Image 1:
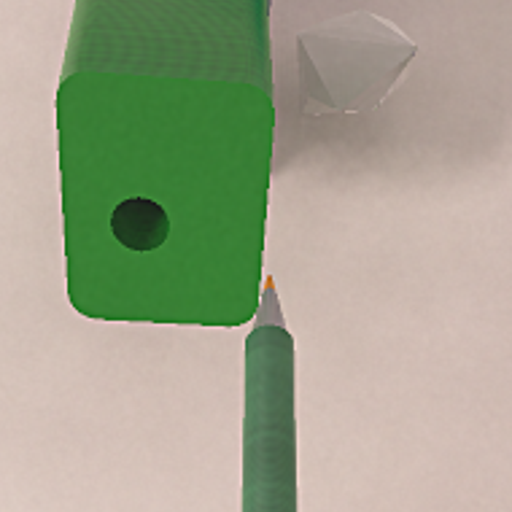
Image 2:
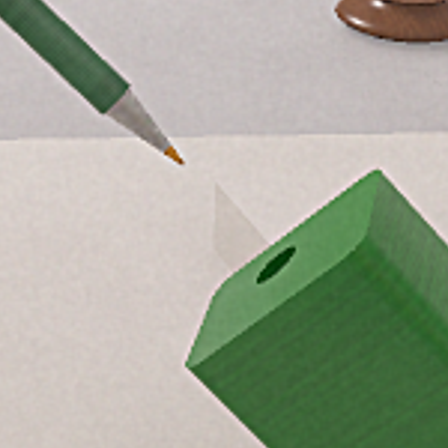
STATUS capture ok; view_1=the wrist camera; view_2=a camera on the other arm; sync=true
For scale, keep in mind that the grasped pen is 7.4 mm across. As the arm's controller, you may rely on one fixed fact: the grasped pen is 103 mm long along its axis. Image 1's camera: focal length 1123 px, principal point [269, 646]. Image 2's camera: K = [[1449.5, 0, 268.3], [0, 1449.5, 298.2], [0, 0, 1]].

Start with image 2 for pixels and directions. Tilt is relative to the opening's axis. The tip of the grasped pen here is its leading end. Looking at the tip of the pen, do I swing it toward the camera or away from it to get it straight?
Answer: Away

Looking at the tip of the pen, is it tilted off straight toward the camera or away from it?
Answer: Toward

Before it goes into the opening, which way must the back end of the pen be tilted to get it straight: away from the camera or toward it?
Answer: The back end must be tilted 3° toward the camera.

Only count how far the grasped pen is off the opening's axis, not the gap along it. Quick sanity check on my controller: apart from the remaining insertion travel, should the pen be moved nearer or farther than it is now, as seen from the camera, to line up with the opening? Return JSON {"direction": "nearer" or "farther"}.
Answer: {"direction": "farther"}

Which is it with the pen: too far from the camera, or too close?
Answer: Too close to the camera, 24.5 mm.

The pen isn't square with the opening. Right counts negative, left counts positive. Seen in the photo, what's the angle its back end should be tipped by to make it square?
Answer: -3°

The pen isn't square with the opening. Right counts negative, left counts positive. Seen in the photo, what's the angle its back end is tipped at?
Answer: 3°
